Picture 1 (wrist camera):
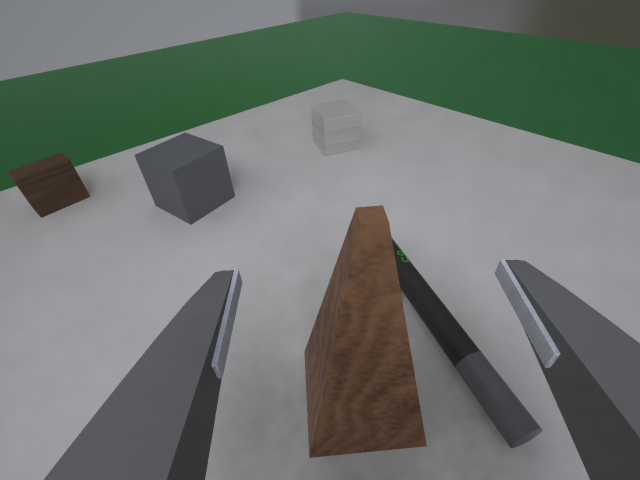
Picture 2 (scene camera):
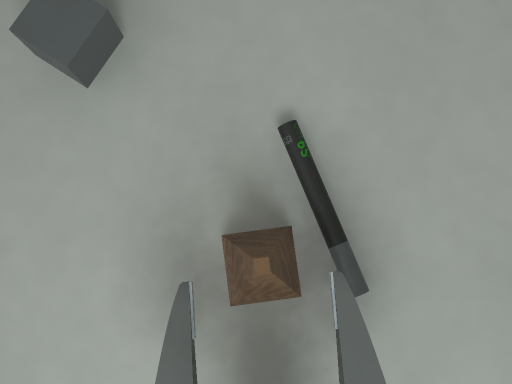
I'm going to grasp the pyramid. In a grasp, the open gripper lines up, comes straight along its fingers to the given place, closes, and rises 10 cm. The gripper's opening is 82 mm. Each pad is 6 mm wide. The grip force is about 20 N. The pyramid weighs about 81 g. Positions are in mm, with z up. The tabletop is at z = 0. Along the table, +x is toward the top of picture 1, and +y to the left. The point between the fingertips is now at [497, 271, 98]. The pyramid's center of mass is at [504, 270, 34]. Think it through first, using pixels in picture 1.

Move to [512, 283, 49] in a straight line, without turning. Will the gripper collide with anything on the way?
Path of the gripper's tip: [368, 270] to [331, 324]
Height above the table: 98 mm to 49 mm
Nothing is in the way.
Answer: No
